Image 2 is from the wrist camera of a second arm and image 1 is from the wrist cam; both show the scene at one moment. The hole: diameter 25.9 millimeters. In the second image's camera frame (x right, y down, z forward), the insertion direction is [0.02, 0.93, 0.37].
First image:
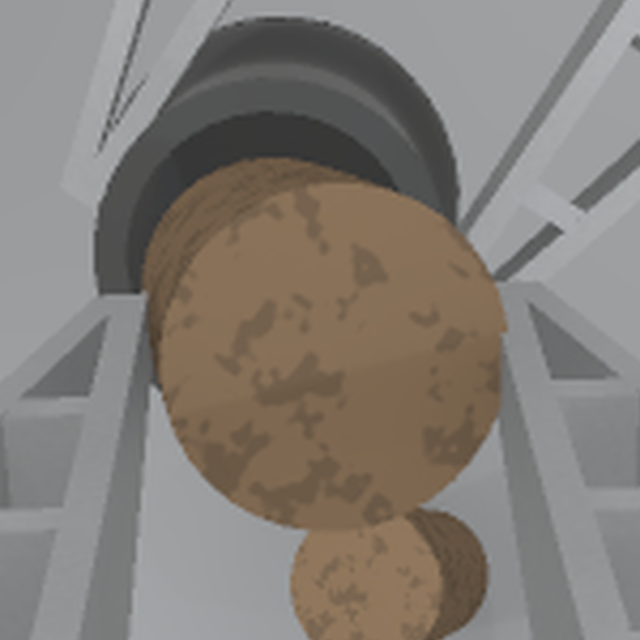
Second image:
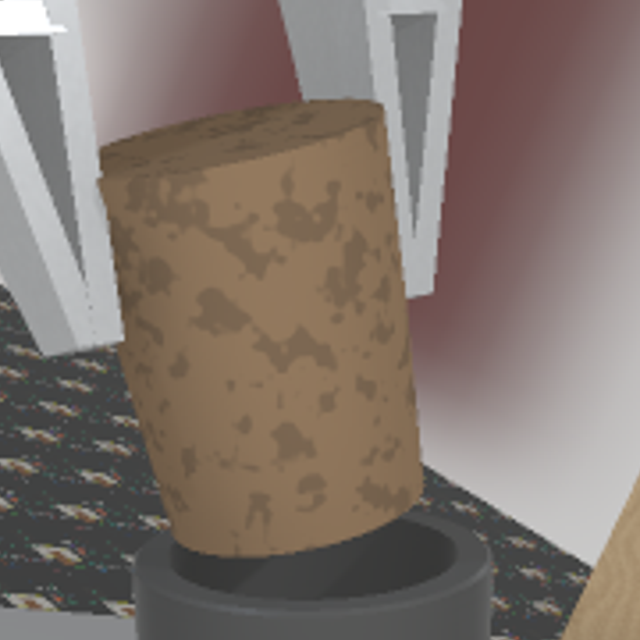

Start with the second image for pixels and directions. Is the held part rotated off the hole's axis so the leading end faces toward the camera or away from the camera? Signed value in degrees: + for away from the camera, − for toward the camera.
4

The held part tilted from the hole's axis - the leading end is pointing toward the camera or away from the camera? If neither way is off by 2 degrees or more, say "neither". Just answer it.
away

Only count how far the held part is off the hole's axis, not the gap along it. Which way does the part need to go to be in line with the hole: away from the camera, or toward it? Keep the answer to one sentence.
It needs to go toward the camera.

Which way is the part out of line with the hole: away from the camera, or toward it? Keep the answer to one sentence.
It is out of line away from the camera.

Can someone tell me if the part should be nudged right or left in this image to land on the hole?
It should be nudged right.

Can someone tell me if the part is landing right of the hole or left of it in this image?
It's landing left of it.
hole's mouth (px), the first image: (270, 255)
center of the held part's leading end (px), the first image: (270, 286)
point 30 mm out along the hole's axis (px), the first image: (263, 304)
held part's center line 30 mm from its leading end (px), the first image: (331, 353)
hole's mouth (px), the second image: (312, 552)
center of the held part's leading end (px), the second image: (297, 504)
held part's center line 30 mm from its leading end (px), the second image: (230, 165)
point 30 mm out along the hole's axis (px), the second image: (306, 206)
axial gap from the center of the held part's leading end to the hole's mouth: 0.0039 m
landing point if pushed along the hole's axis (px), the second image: (298, 546)
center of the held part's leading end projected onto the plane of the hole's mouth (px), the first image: (271, 280)

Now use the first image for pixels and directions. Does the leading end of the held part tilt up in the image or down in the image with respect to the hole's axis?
up
